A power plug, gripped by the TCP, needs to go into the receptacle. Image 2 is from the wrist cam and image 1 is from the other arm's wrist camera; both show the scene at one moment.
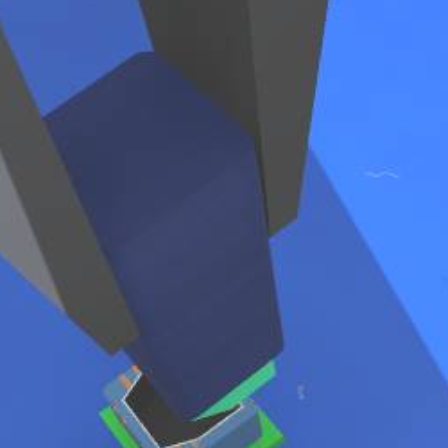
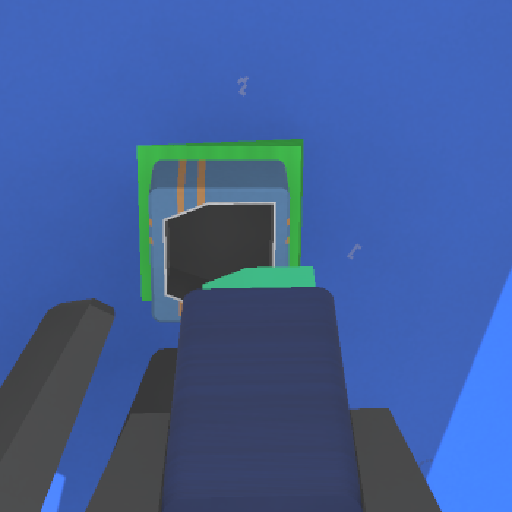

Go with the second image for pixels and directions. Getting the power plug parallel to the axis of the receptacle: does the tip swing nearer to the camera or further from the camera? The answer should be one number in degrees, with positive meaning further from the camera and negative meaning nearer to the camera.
0
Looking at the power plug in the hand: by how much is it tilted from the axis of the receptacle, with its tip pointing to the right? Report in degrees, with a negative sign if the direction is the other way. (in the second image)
1
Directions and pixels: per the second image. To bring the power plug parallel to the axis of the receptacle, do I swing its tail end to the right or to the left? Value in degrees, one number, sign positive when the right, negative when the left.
1
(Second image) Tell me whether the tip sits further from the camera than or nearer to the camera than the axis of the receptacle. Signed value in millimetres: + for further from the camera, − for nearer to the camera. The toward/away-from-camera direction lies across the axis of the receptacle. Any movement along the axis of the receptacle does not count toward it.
4
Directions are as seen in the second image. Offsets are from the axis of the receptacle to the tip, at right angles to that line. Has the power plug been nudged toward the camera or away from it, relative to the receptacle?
Away from it
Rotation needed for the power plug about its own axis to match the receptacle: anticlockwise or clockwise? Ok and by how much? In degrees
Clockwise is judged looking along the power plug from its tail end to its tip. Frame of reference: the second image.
clockwise, 1°
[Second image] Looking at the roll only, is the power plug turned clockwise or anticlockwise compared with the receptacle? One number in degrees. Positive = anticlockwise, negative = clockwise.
1
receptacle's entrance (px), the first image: [177, 398]
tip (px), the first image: [207, 368]
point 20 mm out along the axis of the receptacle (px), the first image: [154, 339]
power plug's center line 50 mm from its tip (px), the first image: [130, 148]
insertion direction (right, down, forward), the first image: [0.16, 0.46, 0.87]
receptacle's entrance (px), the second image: [219, 257]
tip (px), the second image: [258, 319]
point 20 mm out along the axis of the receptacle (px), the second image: [219, 327]
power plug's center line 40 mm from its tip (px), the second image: [261, 510]
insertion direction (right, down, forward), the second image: [-0.05, -0.40, 0.92]
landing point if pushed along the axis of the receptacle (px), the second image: [256, 284]
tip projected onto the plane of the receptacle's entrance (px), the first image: [216, 397]
